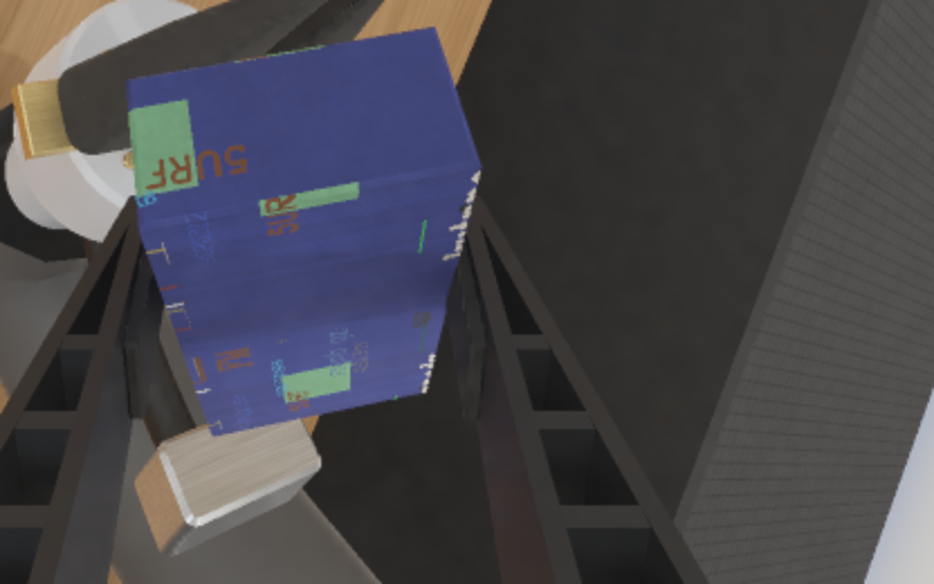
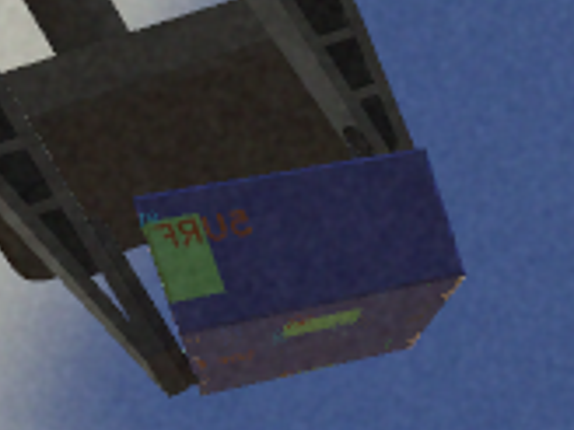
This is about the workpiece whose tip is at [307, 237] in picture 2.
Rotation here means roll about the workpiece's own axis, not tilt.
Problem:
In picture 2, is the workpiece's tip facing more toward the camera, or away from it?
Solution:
toward
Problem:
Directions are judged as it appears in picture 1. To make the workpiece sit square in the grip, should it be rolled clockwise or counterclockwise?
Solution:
clockwise
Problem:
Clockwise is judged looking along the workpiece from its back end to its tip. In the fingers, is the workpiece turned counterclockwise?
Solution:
yes
